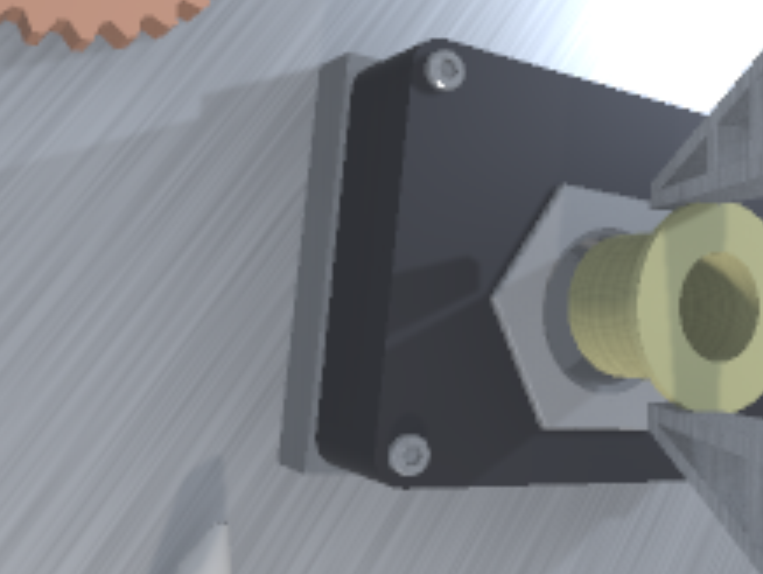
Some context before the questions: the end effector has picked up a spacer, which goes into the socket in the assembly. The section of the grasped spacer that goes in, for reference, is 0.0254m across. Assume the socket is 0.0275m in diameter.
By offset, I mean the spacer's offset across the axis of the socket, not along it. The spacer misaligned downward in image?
No
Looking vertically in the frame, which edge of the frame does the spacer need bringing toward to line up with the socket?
The bottom edge
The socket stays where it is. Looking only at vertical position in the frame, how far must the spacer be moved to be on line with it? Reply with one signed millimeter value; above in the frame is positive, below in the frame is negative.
-1.0 mm
